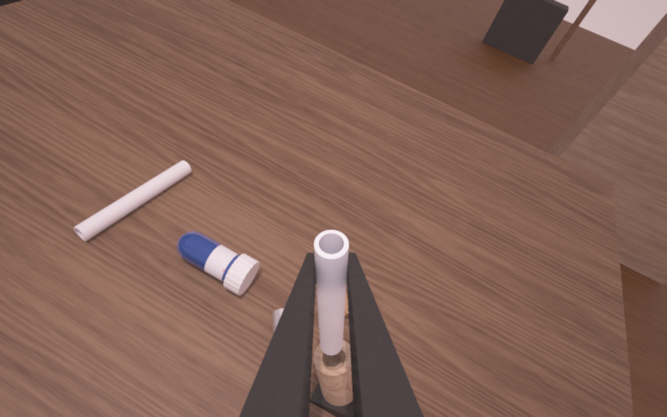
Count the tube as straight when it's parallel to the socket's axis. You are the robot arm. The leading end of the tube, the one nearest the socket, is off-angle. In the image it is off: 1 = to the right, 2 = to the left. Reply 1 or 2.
2

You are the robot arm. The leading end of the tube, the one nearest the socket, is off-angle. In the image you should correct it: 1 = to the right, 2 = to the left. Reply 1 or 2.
1

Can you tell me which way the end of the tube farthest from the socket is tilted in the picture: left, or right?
Right

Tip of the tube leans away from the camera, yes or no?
Yes

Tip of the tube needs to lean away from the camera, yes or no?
No
